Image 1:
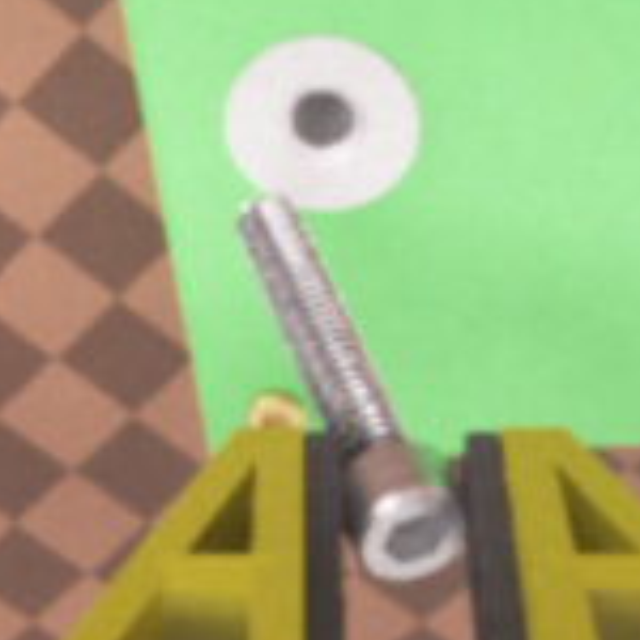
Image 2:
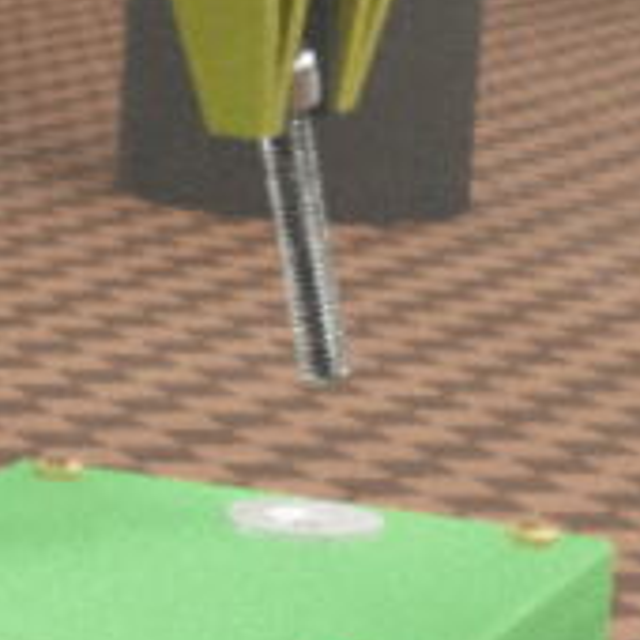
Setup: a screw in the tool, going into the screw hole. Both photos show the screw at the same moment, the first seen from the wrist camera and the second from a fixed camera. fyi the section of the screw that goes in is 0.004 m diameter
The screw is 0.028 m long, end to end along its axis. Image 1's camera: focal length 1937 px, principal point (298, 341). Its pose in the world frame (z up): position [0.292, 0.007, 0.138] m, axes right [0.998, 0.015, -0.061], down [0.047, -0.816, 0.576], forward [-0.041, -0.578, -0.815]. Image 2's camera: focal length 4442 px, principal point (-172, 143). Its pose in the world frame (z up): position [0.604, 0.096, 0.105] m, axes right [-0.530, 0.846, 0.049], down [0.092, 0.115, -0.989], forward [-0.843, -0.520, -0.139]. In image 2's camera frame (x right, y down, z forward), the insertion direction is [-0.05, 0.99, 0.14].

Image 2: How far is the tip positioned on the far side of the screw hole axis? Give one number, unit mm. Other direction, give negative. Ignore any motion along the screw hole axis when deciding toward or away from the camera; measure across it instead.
2.7
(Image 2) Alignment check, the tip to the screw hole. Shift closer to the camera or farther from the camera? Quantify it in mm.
2.7 mm closer
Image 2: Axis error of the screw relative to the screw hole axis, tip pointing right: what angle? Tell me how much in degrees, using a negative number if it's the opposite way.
12
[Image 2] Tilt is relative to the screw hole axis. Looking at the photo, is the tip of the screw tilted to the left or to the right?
To the right.
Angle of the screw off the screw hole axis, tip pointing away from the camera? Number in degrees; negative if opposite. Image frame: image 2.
16
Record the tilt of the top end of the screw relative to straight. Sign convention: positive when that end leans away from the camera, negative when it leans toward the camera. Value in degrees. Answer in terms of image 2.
-16°
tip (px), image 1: (265, 219)
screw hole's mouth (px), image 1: (321, 126)
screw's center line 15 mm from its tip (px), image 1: (338, 375)
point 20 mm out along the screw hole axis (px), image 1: (303, 299)
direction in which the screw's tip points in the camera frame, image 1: [-0.28, -0.61, 0.74]
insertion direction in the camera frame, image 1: [0.06, -0.58, 0.82]
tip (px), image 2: (325, 373)
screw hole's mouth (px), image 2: (304, 515)
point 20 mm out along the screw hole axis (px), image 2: (321, 269)
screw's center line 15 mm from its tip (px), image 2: (298, 204)
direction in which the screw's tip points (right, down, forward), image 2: [0.19, 0.91, 0.38]
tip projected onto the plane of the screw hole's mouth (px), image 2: (316, 509)
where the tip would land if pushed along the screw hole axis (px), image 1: (278, 129)
